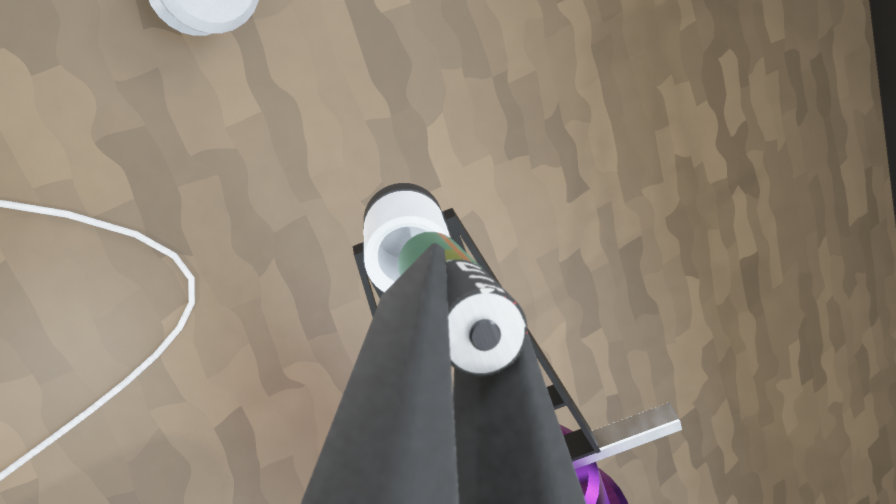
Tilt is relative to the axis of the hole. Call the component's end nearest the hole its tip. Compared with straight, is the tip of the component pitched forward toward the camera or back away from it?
The tip is pitched back away from the camera.
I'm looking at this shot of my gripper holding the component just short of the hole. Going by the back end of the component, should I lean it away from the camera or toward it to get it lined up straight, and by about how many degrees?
Away from the camera, 10°
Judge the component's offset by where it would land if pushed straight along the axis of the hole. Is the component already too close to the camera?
Yes
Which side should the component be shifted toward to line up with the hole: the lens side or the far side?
the far side
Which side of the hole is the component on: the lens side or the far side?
the lens side
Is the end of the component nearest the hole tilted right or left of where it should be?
left
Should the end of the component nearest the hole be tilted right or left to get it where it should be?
right
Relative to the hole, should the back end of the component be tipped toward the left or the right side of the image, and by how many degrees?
Toward the left side, 6 degrees
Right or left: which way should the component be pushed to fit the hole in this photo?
It should be pushed to the left.
